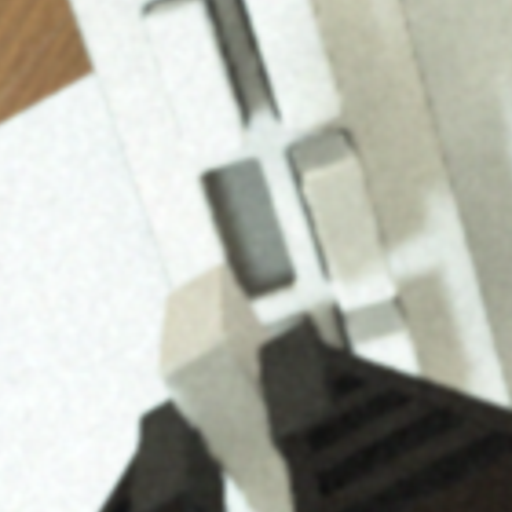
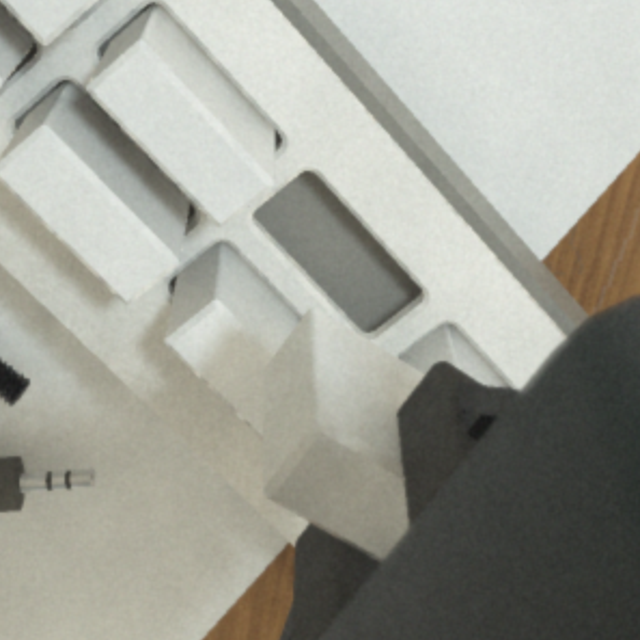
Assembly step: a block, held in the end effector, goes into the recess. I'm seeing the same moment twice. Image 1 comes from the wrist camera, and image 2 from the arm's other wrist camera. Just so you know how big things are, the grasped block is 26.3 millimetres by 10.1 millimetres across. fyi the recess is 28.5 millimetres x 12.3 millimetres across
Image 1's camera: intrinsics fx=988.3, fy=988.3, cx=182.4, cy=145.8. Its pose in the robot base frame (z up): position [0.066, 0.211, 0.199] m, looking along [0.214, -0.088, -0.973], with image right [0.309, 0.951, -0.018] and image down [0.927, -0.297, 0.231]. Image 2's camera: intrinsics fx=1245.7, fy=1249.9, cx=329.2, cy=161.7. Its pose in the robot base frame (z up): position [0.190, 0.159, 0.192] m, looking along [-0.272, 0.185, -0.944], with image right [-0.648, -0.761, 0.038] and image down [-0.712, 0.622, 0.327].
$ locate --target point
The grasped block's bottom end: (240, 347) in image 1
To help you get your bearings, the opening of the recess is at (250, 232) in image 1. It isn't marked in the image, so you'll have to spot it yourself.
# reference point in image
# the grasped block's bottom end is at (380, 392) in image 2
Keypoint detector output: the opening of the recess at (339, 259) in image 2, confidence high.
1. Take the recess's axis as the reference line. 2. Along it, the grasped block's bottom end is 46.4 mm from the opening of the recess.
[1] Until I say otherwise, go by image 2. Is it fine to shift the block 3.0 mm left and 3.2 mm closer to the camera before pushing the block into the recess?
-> No. That move goes the wrong way. Twist the block 15° clockwise, as seen from its back end. Move the block 3.0 mm left and 3.2 mm farther from the camera. Then slide it straight in.
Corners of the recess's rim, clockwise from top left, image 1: (197, 173), (259, 154), (302, 289), (241, 307)
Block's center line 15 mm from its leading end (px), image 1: (243, 395)
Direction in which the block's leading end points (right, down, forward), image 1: [0.03, -0.23, 0.97]
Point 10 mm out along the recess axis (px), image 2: (342, 287)
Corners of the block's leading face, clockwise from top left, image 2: (313, 310), (486, 416), (443, 469), (271, 367)
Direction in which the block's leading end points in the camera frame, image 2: [-0.04, -0.32, 0.95]
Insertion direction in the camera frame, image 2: [-0.04, -0.33, 0.94]
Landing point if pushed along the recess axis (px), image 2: (356, 237)
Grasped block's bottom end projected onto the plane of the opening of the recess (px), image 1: (230, 243)

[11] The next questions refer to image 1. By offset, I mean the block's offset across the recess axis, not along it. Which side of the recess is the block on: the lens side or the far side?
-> the far side

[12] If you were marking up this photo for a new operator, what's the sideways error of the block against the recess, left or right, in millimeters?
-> Left, 4.0 mm

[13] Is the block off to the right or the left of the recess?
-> It's off to the left.
